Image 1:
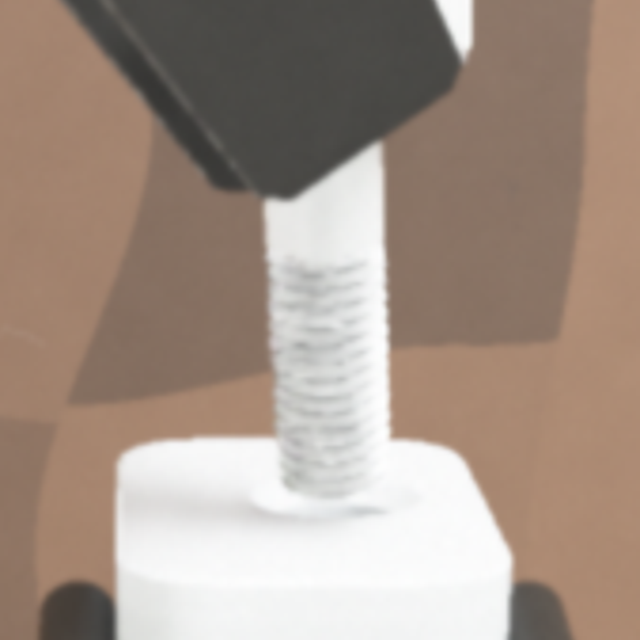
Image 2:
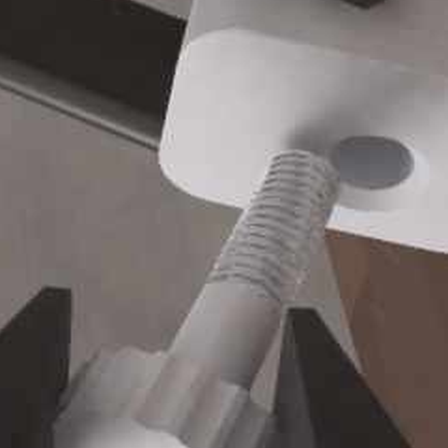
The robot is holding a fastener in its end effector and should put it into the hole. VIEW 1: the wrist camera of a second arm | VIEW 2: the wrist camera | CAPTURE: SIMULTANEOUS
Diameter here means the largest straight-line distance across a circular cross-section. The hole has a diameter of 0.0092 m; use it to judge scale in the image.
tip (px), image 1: (333, 480)
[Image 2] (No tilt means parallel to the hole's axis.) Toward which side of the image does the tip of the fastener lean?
Right
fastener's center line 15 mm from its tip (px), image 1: (326, 284)
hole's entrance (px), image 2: (369, 175)
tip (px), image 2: (304, 178)
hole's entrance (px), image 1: (336, 495)
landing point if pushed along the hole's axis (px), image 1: (331, 520)
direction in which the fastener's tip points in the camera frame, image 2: [0.43, -0.57, 0.70]
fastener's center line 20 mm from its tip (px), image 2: (232, 326)
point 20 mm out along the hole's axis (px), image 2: (354, 343)
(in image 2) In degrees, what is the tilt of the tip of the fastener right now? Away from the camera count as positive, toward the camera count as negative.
+7°
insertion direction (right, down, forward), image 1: [0.00, 0.94, 0.33]
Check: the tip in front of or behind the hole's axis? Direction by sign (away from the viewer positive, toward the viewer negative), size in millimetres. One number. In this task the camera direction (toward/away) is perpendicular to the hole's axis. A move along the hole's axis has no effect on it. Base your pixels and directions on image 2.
-2.2
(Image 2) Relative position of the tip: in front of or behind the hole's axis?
in front
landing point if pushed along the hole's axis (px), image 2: (307, 156)
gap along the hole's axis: 2.9 mm
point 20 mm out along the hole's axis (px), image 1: (343, 221)
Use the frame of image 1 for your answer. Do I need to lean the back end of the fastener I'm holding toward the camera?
No.
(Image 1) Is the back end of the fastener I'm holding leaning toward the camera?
Yes.
